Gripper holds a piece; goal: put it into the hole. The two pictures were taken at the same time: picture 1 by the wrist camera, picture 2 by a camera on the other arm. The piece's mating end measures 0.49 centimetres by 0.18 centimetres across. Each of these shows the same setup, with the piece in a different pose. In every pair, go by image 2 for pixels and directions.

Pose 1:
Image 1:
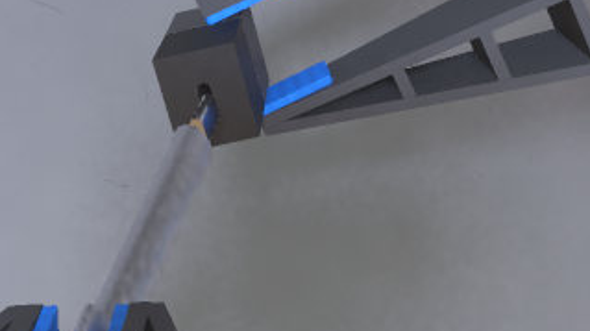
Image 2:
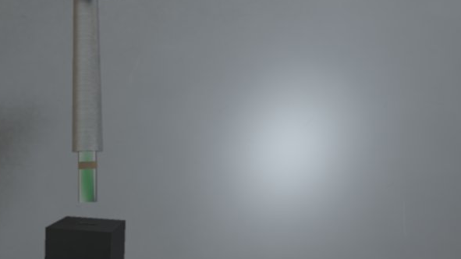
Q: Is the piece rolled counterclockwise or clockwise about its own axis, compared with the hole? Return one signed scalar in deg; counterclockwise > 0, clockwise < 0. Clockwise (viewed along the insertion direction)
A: 1

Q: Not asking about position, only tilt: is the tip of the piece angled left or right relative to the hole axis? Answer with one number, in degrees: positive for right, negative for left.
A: 2

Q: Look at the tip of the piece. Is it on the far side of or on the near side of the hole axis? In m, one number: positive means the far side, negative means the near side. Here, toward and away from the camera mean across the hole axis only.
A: -0.002

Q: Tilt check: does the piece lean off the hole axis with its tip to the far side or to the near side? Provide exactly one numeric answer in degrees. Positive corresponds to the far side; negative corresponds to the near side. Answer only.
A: -9

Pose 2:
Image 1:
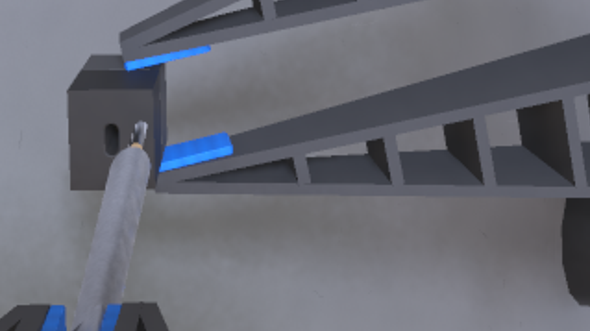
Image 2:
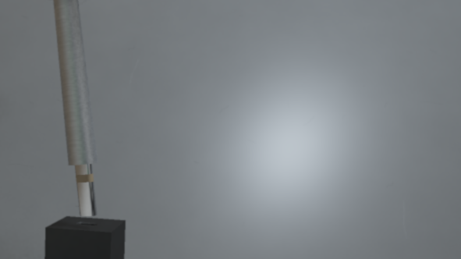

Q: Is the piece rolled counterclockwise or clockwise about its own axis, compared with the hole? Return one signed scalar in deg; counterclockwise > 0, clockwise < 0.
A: -20

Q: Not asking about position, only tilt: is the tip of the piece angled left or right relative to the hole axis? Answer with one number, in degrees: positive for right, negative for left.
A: 8

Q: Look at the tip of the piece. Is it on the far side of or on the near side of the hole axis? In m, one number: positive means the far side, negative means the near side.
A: -0.005

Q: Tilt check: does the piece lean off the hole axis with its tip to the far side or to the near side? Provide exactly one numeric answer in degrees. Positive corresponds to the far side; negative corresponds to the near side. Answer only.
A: -3

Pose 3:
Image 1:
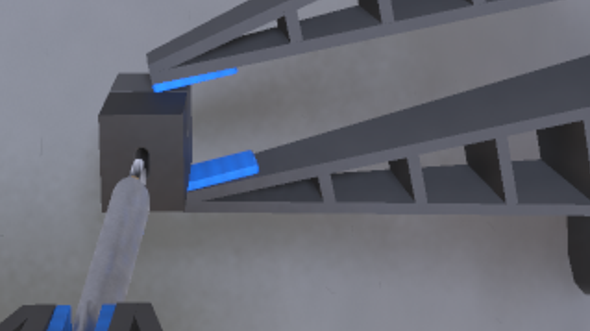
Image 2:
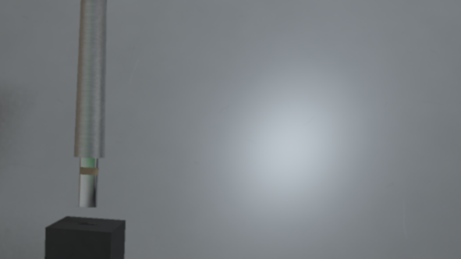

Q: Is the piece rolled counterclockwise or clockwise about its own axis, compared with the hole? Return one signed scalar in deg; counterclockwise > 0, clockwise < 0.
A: 0

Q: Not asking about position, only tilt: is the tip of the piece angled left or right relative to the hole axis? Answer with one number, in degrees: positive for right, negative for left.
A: 0

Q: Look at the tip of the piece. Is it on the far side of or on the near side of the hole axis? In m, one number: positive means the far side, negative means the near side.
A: 0.000

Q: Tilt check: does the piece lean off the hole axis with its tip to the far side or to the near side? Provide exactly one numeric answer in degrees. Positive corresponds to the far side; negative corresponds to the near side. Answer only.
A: 0

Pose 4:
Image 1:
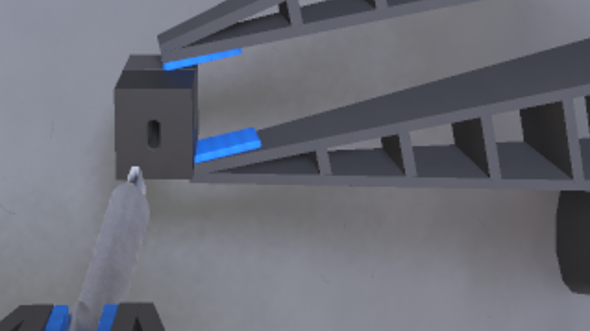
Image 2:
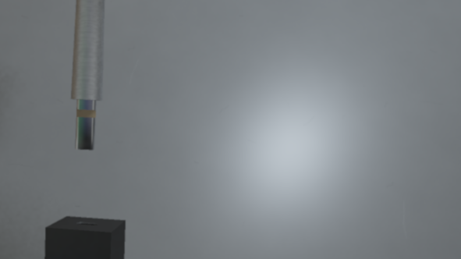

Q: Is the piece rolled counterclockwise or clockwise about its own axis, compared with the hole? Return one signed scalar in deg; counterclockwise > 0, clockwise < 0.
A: 12

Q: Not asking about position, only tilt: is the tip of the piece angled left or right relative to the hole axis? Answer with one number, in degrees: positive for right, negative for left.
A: -1

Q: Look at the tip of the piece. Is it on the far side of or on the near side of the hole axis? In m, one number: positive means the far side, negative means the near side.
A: 0.001

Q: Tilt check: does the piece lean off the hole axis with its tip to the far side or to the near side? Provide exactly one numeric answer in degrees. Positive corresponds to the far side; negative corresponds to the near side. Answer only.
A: 0

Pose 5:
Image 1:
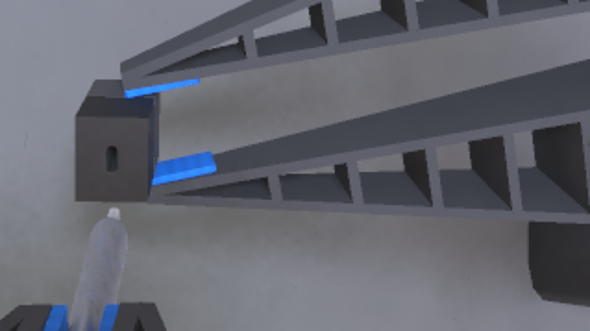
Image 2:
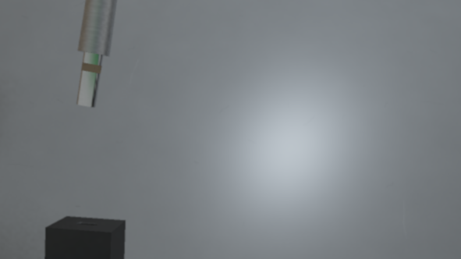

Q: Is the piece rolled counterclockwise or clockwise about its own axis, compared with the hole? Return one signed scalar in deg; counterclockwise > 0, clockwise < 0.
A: -4

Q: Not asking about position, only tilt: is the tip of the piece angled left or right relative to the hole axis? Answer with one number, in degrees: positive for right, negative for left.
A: -7

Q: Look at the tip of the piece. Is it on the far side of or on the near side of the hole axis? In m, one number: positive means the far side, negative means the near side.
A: -0.004

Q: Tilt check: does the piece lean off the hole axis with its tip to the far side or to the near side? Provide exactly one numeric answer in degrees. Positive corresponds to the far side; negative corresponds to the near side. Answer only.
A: 6

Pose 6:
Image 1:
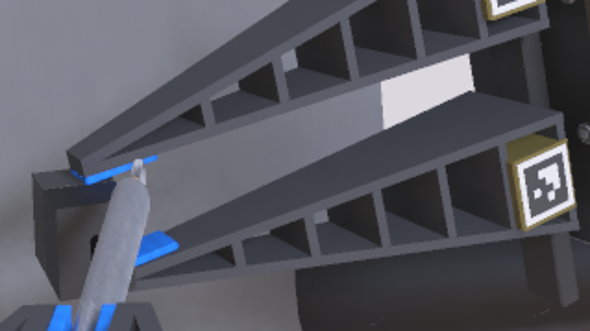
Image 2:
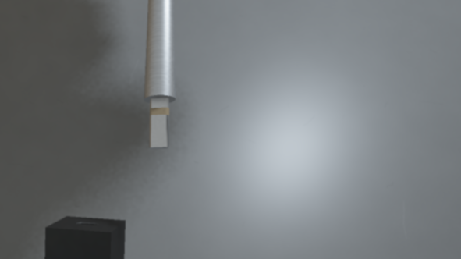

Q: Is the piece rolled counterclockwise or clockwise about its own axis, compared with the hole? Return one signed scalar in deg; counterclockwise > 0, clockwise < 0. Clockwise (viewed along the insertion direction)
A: 0

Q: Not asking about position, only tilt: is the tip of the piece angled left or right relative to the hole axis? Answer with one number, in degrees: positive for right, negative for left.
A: 0

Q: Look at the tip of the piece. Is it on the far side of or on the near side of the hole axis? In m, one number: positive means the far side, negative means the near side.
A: -0.008

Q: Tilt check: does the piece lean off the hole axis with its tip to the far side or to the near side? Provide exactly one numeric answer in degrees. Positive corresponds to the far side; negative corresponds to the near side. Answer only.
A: -21
